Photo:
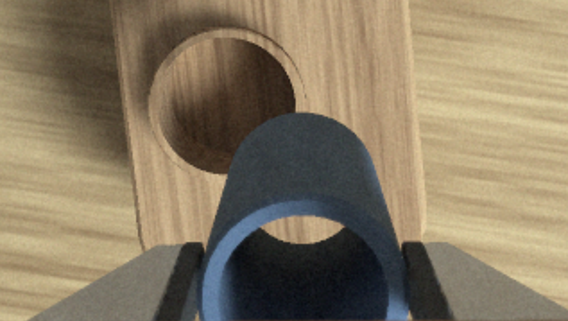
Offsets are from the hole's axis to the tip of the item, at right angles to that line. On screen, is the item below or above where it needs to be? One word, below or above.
below
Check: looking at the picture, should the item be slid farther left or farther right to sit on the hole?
Farther left
